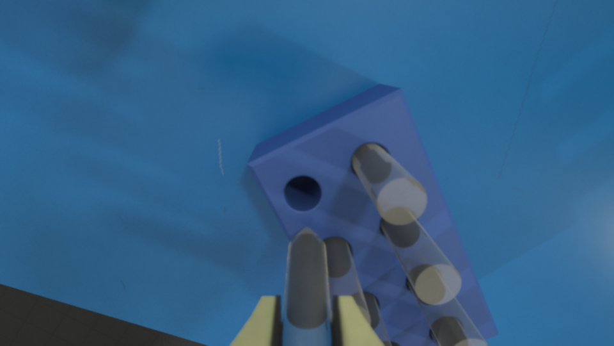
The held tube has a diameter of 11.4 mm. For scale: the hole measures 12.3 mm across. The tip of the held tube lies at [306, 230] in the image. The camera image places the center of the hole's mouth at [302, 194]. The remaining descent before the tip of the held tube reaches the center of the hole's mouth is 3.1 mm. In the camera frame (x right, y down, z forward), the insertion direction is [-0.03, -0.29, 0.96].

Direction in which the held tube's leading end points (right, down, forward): [0.00, -0.41, 0.91]

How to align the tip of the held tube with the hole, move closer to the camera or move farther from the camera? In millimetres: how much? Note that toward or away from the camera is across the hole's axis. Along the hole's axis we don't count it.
Closer, 11.5 mm

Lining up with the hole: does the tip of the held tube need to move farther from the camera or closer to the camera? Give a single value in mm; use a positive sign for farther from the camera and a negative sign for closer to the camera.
-11.5
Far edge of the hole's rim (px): [304, 211]

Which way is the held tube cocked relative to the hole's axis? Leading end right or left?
Right

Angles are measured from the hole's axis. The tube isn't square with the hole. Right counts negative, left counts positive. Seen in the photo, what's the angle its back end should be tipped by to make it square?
-2°

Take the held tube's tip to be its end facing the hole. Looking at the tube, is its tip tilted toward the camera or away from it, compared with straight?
toward
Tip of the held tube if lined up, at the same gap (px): [303, 197]
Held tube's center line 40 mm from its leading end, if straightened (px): [312, 309]
